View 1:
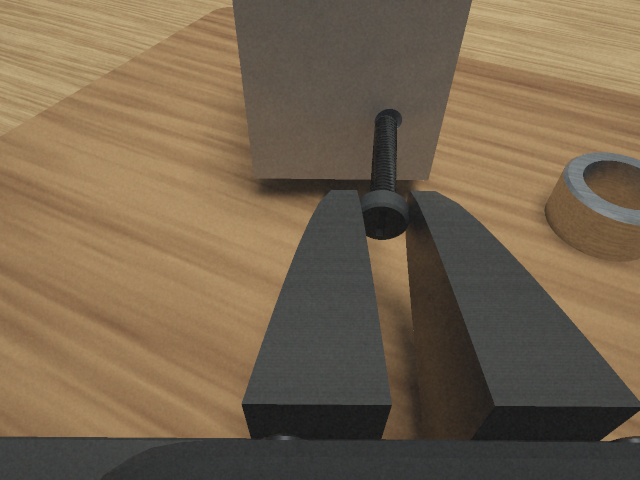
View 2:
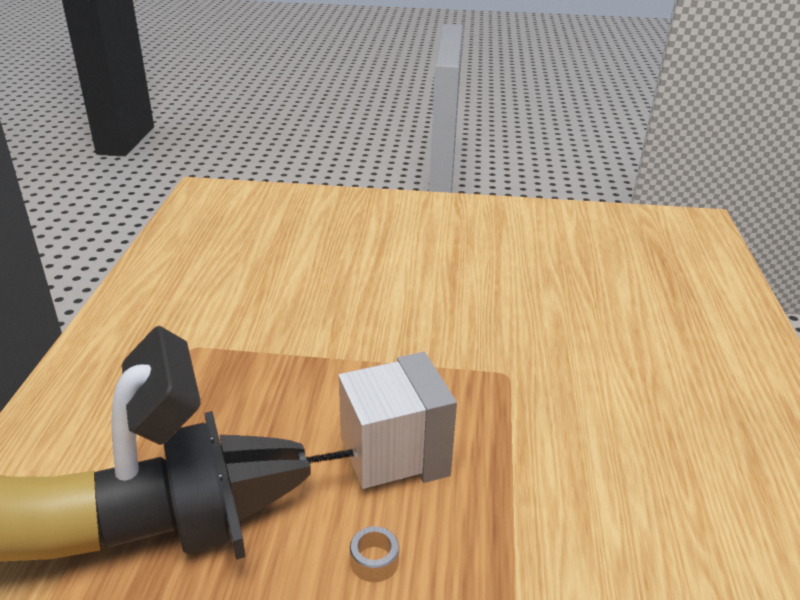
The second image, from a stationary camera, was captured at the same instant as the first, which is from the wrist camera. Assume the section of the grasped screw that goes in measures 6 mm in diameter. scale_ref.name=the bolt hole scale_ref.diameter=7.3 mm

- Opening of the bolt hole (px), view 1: [388, 121]
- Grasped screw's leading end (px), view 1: [385, 124]
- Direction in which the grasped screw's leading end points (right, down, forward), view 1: [0.12, -0.74, 0.66]
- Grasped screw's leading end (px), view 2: [353, 452]
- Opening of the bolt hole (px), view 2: [355, 452]
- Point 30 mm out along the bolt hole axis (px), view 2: [312, 463]
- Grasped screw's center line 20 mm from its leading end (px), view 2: [323, 457]
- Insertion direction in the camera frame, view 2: [0.94, -0.18, 0.29]
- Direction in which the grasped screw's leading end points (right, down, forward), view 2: [0.97, -0.13, 0.19]
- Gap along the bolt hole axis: 2 mm
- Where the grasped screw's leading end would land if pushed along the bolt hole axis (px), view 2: [355, 452]
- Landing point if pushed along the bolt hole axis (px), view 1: [385, 121]
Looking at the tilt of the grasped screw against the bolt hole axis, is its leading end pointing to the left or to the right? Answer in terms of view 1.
Right
